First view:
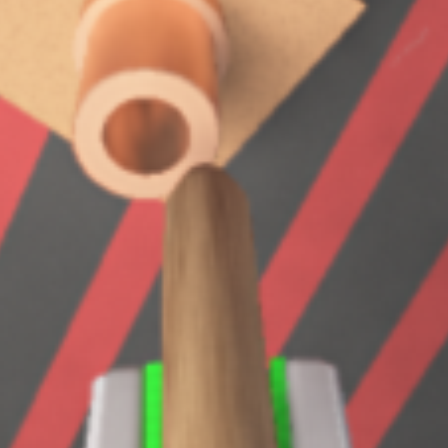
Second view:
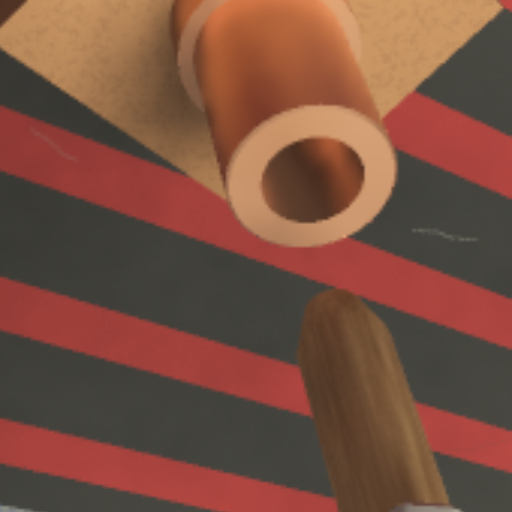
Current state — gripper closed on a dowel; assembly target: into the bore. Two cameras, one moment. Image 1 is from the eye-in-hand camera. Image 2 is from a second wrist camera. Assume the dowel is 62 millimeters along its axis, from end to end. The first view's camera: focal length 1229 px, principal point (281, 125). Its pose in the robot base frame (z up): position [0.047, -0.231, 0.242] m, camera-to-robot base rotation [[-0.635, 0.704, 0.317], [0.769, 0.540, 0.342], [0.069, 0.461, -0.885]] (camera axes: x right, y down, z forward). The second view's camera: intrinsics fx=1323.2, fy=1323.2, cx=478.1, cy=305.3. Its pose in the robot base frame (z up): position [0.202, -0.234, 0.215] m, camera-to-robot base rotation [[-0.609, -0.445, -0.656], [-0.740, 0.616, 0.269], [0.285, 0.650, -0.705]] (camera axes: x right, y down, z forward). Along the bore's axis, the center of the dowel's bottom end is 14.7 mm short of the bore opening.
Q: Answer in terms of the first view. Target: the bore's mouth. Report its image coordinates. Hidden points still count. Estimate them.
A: (146, 136)
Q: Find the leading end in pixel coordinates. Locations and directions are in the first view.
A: (205, 185)
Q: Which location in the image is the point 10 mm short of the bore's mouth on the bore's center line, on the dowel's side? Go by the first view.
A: (144, 171)
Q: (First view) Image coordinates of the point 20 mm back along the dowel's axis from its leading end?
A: (210, 270)
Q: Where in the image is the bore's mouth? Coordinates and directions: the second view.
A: (313, 180)
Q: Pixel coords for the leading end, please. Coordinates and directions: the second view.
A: (332, 310)
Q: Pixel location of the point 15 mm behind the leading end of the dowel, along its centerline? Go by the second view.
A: (360, 401)
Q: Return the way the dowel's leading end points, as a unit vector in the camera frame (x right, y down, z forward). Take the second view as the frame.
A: [-0.28, -0.66, 0.70]
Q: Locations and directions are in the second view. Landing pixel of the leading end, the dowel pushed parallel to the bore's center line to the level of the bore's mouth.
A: (308, 234)
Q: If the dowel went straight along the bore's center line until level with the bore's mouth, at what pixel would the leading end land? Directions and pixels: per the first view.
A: (204, 133)
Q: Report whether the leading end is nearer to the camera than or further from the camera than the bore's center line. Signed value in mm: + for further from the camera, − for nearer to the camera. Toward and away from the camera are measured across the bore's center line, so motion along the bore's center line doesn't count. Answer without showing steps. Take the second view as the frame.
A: 7.8
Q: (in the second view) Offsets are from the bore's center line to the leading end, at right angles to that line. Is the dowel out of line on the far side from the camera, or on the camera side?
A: On the far side from the camera, 7.8 mm.
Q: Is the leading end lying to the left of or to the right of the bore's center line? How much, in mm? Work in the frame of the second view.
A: 2.6 mm left
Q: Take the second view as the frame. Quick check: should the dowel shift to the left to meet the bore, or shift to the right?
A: It should shift to the right.
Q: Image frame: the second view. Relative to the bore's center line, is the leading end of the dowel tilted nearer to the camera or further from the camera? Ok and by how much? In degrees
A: 1 degree nearer
